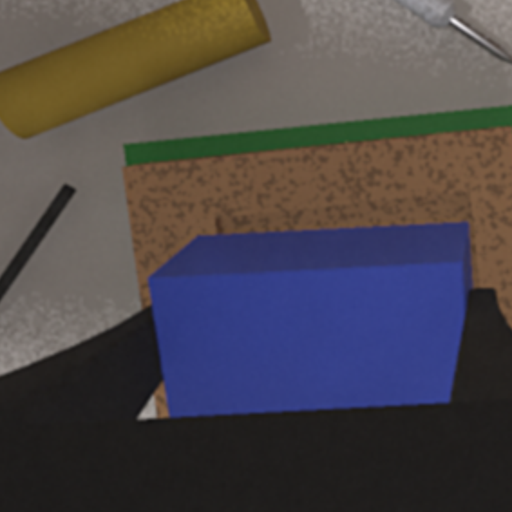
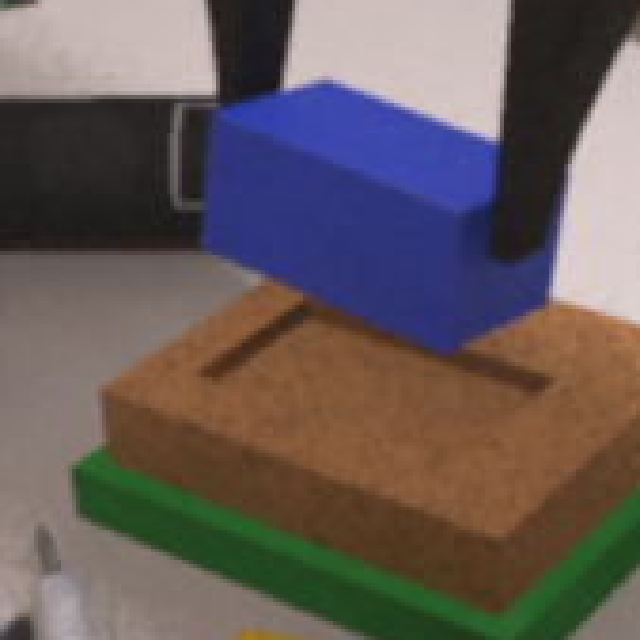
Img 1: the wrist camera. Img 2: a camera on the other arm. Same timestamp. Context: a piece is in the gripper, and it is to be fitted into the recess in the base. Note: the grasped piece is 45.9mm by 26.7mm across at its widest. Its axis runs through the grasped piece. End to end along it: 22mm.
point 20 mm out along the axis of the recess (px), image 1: (338, 302)
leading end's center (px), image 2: (373, 277)
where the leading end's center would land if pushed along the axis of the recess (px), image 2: (377, 374)
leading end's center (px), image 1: (341, 302)
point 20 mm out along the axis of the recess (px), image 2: (370, 260)
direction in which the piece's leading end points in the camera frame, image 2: [-0.12, 0.86, 0.50]
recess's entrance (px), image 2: (374, 376)
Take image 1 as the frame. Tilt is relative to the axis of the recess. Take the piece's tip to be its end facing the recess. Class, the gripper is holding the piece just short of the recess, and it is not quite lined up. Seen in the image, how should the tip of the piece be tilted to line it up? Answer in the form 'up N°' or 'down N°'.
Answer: down 9°
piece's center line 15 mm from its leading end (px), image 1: (323, 337)
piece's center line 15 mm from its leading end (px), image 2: (384, 183)
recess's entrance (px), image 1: (352, 279)
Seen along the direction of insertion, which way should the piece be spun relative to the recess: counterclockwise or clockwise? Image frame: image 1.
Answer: It should be spun counterclockwise.
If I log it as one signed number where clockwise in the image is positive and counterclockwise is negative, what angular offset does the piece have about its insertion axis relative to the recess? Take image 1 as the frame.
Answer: 3°
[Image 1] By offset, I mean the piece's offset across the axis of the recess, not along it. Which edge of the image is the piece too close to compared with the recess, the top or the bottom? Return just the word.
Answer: bottom
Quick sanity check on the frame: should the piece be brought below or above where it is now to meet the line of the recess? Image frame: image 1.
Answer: Above
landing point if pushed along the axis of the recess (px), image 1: (352, 283)
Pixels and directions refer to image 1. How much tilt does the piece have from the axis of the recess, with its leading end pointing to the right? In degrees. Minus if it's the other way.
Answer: 3
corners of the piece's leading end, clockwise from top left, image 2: (200, 250), (312, 208), (548, 306), (443, 356)
